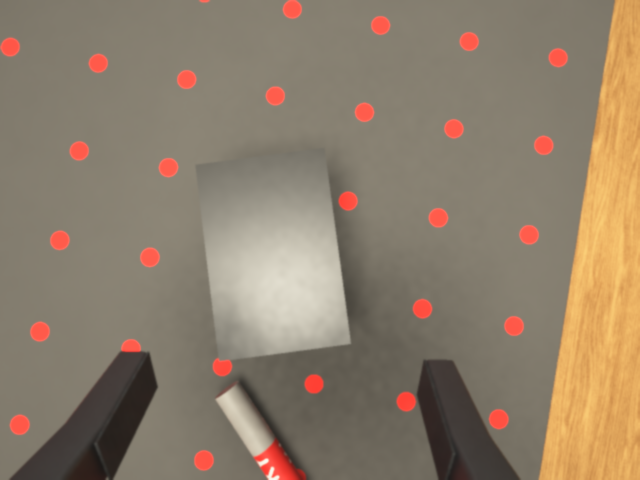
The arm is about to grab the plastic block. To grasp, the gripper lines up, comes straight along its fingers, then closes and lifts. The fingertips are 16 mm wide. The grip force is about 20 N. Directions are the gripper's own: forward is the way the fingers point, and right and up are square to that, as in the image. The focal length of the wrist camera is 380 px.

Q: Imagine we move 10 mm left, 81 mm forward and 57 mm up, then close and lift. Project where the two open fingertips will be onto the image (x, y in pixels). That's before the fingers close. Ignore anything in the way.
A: (180, 138) and (375, 143)

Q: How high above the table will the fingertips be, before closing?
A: 71 mm

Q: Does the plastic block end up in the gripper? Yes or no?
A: No
